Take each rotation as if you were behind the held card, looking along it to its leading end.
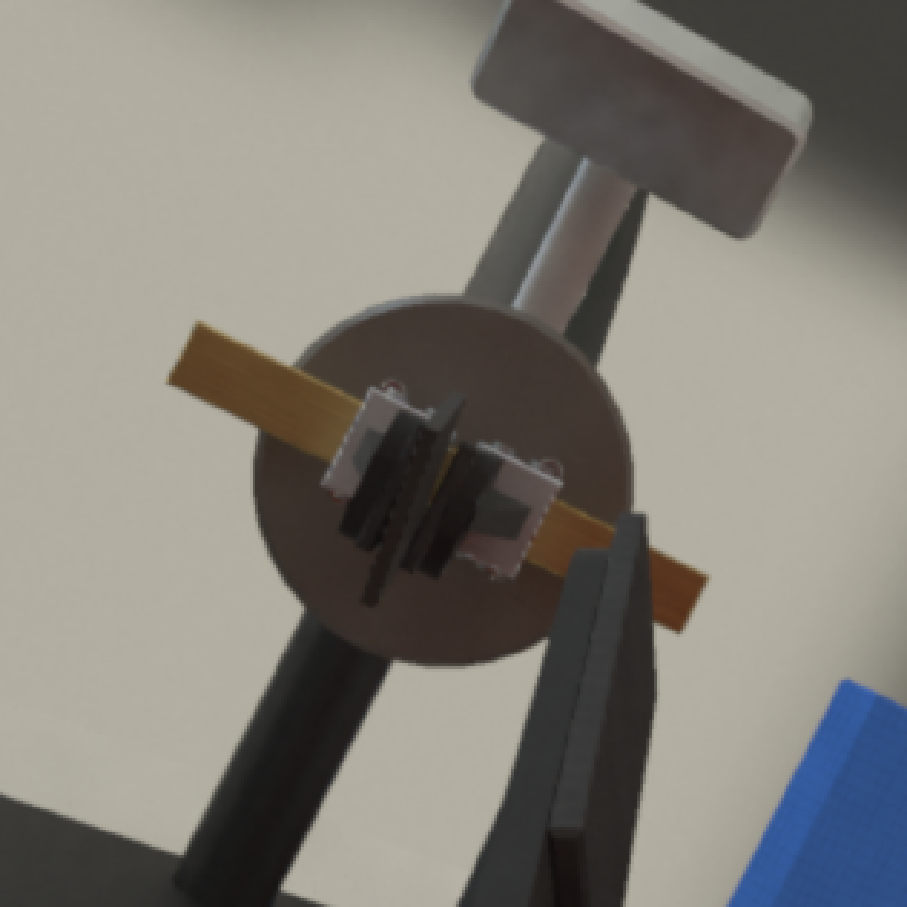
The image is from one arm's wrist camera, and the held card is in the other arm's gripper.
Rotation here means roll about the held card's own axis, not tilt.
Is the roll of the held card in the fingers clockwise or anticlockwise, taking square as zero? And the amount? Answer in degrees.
6.4° clockwise
